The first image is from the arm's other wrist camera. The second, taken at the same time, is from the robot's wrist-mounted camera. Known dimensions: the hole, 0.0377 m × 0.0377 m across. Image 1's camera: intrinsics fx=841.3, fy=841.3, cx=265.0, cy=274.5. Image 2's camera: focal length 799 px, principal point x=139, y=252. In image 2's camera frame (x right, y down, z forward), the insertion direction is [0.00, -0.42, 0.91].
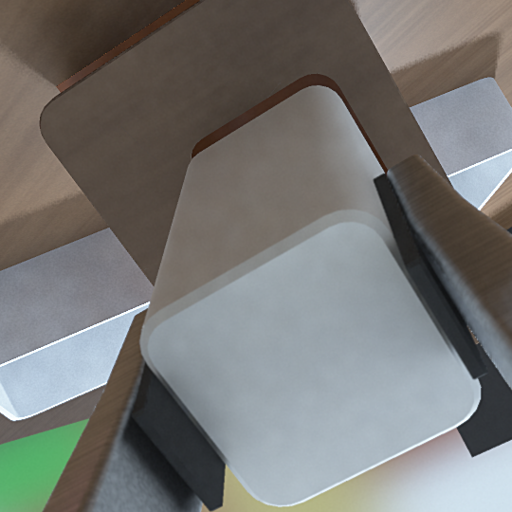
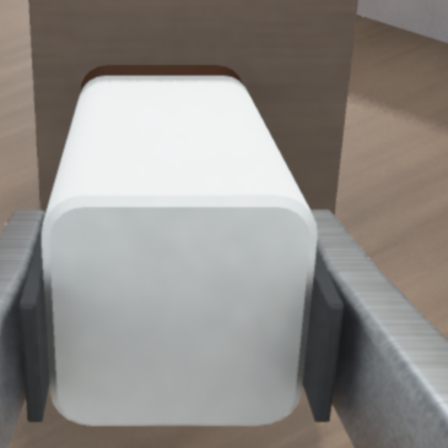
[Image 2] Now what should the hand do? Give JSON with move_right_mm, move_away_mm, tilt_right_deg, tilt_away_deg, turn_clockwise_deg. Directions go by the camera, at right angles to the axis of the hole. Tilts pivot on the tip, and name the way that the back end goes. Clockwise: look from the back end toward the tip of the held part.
{"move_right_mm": -0.2, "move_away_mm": 0.0, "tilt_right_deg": 0, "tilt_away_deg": 0, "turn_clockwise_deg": 0}
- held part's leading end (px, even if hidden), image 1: x=295, y=192
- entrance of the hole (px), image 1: x=295, y=178
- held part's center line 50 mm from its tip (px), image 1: x=305, y=292
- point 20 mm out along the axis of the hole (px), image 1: x=298, y=208
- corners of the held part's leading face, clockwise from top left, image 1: x=183, y=167, x=324, y=81, x=404, y=216, x=269, y=291
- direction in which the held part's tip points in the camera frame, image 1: [0.00, -0.42, 0.91]
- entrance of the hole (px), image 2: x=161, y=145
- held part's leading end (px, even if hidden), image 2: x=163, y=156
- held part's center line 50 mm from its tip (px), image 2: x=171, y=247
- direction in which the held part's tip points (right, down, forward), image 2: [0.00, -0.42, 0.91]
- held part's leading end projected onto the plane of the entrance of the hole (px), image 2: x=162, y=145
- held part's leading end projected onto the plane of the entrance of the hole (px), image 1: x=294, y=179

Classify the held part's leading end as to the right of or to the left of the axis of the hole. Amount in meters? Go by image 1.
left, 0.0002 m

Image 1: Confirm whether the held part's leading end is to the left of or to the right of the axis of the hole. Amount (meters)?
left, 0.0002 m
